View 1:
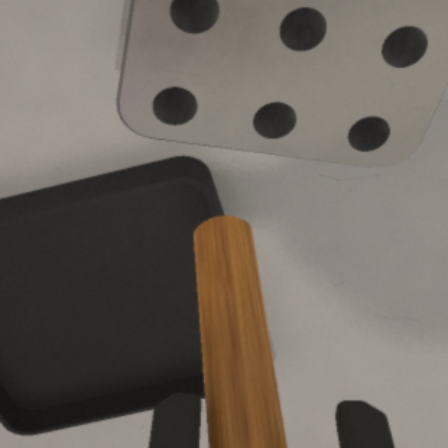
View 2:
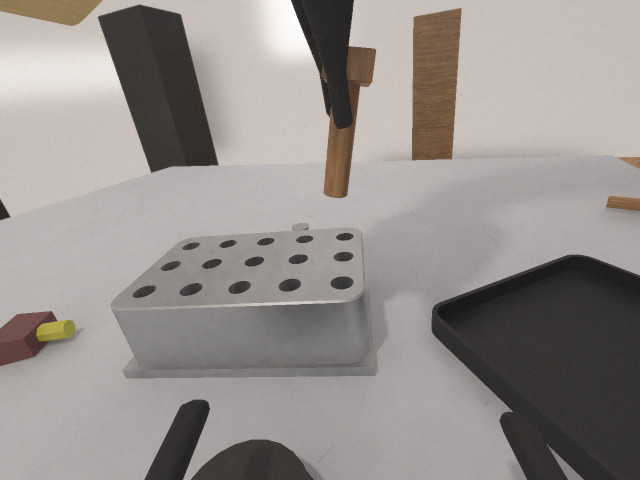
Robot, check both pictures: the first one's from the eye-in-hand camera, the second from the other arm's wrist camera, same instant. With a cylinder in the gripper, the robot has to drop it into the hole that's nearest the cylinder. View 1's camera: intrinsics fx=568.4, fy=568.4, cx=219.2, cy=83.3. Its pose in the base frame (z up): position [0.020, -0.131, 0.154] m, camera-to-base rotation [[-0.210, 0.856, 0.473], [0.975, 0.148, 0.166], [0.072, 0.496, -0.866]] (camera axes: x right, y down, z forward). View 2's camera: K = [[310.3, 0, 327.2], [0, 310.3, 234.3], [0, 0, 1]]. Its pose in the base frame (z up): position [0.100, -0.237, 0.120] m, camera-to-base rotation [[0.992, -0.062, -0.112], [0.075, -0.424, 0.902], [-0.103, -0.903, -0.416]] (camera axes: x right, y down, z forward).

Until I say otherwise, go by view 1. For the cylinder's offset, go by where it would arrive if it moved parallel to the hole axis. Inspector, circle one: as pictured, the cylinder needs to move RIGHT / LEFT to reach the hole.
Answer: Left
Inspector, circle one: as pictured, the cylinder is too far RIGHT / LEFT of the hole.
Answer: Right
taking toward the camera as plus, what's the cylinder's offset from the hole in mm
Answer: -2 mm
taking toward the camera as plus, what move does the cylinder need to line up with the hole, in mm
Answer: +2 mm
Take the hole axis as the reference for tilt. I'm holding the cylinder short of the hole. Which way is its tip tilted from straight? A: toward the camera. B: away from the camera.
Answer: A
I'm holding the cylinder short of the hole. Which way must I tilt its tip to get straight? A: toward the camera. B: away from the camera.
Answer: B
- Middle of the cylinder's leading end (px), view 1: (222,231)
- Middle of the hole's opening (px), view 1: (175,106)
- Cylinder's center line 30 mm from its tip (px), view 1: (244,417)
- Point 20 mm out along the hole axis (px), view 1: (175,158)
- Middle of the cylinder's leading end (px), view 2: (335,195)
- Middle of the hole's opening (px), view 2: (342,282)
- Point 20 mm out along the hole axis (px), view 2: (338,243)
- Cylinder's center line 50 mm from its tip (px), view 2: (348,62)
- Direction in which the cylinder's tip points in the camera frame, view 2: [-0.09, 0.92, 0.37]
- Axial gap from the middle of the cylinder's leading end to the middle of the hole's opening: 39 mm
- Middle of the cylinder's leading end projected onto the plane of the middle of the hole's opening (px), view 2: (342,272)
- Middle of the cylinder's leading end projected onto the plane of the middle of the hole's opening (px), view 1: (209,111)
